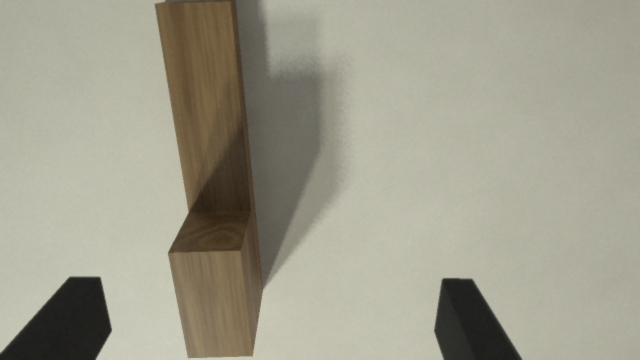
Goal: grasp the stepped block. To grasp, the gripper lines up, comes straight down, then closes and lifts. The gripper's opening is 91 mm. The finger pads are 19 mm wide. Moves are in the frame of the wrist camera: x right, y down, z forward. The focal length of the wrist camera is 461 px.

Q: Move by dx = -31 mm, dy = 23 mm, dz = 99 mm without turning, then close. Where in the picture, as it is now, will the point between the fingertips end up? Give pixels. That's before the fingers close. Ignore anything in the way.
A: [229, 298]

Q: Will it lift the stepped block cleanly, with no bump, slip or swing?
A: Yes.

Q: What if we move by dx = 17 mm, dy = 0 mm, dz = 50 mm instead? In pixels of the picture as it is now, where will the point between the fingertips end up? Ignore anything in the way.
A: [331, 269]

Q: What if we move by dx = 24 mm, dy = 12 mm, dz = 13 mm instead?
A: [355, 333]

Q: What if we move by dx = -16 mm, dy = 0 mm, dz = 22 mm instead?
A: [230, 286]
